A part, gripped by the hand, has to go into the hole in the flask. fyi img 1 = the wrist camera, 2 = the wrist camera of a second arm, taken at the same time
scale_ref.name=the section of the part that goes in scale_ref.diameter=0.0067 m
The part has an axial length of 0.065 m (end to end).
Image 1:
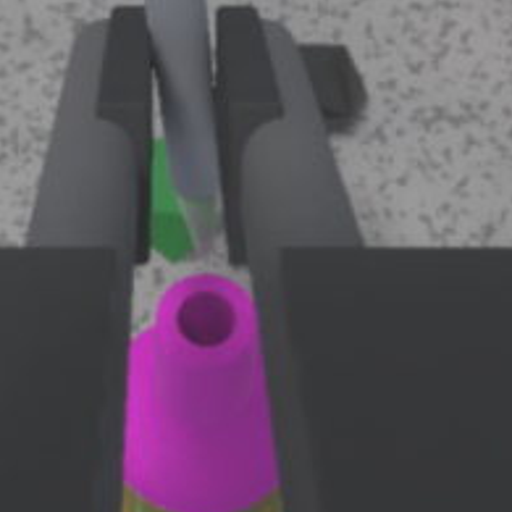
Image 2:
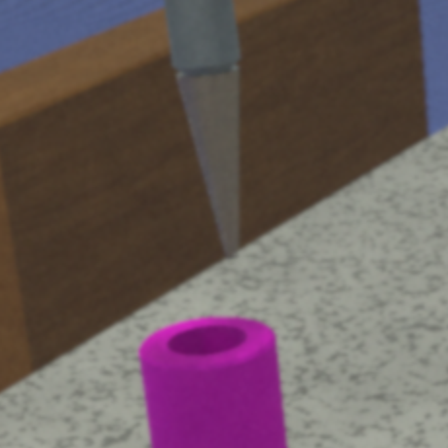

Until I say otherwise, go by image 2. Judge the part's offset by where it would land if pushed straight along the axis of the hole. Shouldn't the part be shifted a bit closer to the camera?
Yes
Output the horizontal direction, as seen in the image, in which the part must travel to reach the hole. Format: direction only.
left
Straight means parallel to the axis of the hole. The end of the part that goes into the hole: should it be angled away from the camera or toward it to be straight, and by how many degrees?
Away from the camera, 5°
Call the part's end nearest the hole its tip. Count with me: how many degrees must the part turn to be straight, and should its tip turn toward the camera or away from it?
5 degrees, away from the camera.
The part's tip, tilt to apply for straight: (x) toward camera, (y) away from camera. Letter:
y
